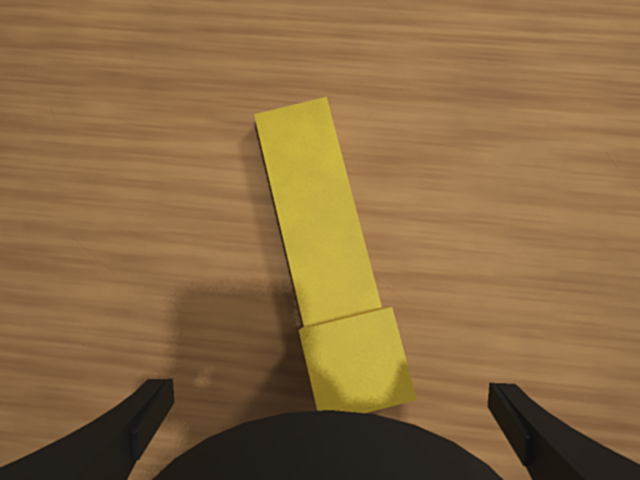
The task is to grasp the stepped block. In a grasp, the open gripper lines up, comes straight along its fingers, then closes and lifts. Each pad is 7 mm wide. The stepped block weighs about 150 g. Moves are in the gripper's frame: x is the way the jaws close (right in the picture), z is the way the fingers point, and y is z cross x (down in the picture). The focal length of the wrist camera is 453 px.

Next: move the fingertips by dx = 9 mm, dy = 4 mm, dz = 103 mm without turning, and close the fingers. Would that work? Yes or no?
No
